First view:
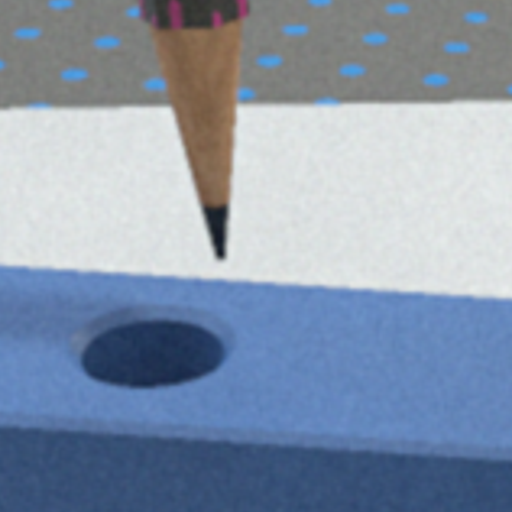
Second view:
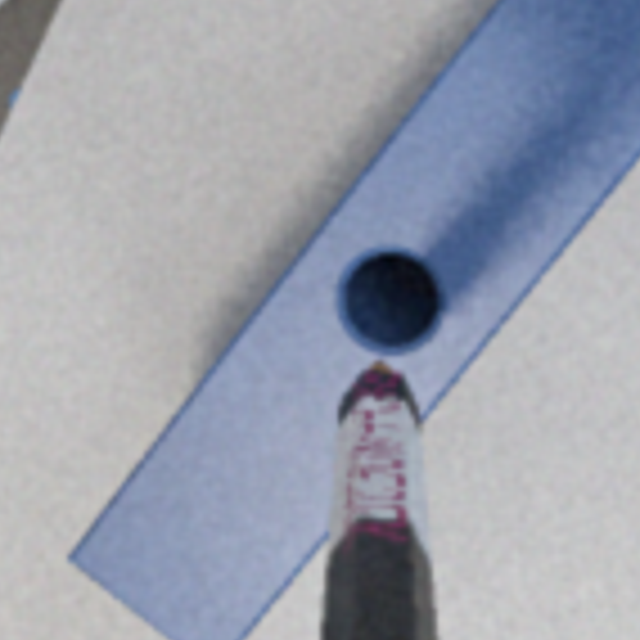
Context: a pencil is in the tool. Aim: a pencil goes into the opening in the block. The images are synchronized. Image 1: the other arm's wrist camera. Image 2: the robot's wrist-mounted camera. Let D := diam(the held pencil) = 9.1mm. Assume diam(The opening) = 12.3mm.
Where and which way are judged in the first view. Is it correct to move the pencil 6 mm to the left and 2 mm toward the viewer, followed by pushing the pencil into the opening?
No. Swing the pencil's back end 3° to the right and 8° toward the viewer, pivoting on its leading end. Then make that move, and guide it straight in.
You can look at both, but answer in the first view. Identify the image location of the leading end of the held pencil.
(220, 259)
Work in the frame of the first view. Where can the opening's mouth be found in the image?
(152, 344)
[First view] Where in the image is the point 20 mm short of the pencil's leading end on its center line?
(196, 32)
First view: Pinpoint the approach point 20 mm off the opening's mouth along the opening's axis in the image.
(138, 133)
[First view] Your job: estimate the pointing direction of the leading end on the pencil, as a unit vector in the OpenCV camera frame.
[0.04, 0.92, 0.38]
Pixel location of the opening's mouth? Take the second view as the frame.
(390, 300)
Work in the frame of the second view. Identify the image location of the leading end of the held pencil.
(379, 362)
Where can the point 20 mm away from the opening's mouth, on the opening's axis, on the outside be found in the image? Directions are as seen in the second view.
(366, 331)
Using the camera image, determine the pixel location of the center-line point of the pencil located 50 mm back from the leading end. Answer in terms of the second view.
(379, 475)
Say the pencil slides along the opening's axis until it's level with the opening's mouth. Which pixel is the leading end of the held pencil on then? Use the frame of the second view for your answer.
(387, 351)
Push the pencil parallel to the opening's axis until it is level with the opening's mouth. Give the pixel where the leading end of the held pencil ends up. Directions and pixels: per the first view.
(224, 327)
